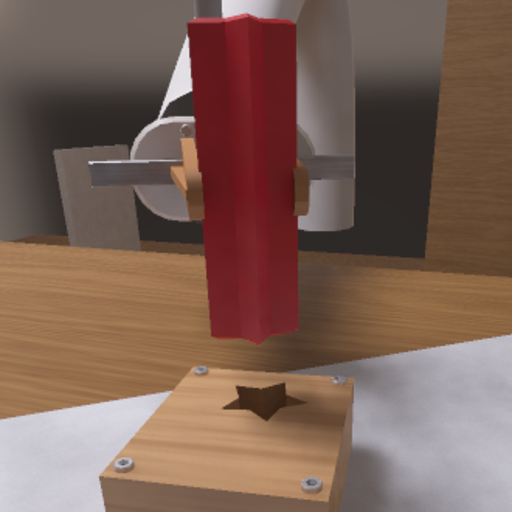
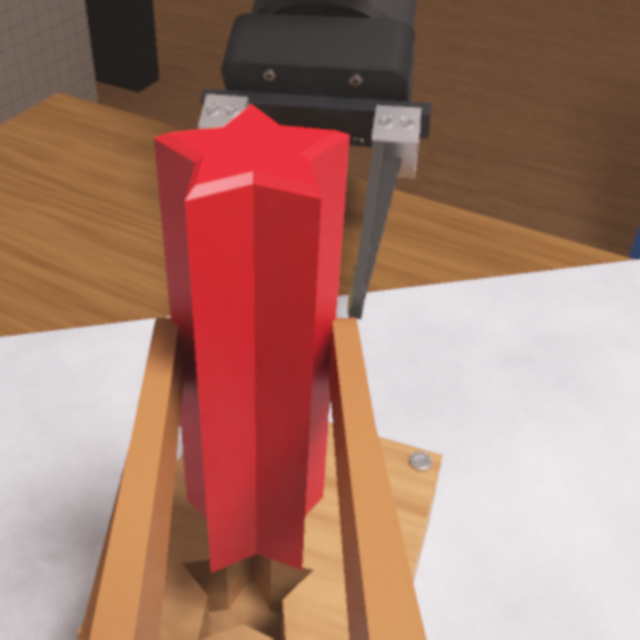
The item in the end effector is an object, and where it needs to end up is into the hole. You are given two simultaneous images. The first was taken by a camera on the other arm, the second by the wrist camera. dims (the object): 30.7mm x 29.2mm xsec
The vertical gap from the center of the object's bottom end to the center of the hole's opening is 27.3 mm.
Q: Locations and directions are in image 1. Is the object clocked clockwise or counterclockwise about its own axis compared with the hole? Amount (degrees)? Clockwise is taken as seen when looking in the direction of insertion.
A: 5 degrees counterclockwise
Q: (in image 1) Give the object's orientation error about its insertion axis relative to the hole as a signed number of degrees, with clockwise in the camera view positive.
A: -5°
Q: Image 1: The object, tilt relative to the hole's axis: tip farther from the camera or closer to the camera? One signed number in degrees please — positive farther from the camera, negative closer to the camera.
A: 0
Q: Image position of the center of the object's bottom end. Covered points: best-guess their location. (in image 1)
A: [253, 331]
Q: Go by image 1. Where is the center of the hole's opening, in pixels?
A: [263, 399]
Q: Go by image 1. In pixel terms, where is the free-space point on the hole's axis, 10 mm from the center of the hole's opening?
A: [262, 375]
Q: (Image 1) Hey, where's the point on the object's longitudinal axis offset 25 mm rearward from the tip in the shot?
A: [250, 262]
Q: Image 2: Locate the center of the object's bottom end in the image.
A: [255, 520]
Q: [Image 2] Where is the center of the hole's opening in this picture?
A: [246, 586]
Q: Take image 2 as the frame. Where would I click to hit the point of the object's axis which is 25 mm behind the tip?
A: [255, 446]
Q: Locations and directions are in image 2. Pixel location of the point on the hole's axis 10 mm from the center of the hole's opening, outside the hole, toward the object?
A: [245, 562]
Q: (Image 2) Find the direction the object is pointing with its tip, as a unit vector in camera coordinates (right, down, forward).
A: [0.00, 0.80, 0.60]
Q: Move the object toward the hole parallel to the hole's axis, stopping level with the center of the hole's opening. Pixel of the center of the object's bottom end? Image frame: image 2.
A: [256, 588]
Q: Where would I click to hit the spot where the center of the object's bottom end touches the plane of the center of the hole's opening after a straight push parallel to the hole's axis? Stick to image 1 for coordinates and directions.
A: [256, 399]
